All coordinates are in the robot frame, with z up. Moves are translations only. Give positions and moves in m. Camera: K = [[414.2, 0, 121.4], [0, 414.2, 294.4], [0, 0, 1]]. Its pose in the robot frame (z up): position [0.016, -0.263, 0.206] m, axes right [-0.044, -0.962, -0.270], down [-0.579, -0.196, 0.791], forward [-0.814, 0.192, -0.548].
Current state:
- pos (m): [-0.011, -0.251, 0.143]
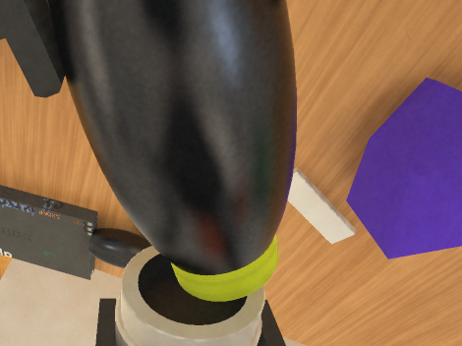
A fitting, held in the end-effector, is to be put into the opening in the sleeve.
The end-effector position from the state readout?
[-0.011, -0.251, 0.143]
